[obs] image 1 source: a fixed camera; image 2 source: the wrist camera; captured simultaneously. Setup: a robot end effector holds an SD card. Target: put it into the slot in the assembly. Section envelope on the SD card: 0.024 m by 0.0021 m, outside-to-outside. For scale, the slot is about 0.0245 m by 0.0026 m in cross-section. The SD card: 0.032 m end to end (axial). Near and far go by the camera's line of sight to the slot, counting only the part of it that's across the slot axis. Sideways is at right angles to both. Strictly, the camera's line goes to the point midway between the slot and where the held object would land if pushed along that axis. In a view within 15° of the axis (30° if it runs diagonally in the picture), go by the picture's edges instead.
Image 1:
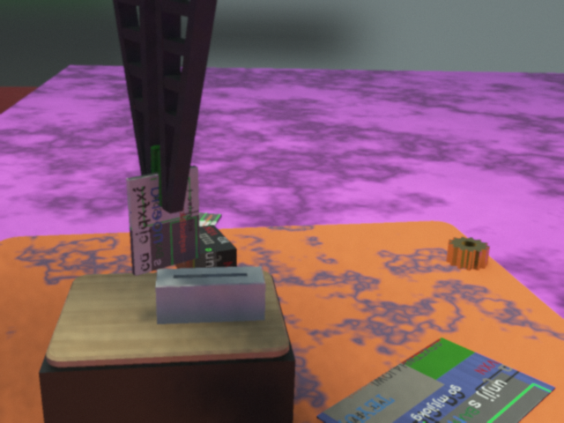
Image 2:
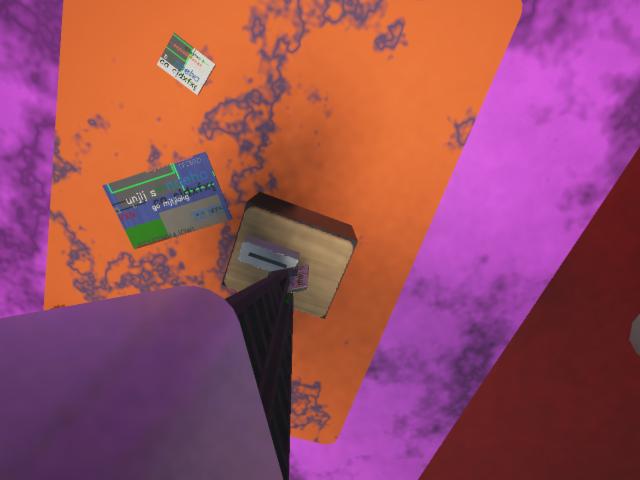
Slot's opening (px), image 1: (210, 275)
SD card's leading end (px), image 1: (167, 265)
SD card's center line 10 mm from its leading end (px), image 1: (166, 237)
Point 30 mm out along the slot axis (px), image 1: (209, 189)
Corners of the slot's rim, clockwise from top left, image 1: (173, 275), (246, 272), (247, 276), (173, 278)
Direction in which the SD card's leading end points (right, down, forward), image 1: [-0.02, 0.93, 0.36]
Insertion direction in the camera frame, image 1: [-0.03, 0.94, 0.34]
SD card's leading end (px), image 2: (289, 269)
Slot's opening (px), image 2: (267, 260)
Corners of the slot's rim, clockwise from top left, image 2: (249, 251), (287, 264), (285, 268), (248, 255)
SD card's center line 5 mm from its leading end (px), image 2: (288, 272)
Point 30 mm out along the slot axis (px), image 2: (258, 280)
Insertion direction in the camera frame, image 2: [0.00, -0.29, 0.96]
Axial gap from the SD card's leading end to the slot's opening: 4.4 mm
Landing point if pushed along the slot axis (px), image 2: (289, 266)
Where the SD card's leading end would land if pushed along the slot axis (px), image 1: (167, 277)

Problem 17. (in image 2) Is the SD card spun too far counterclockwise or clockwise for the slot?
Counterclockwise

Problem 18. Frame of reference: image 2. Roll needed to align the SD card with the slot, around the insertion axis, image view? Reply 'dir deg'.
cw 31
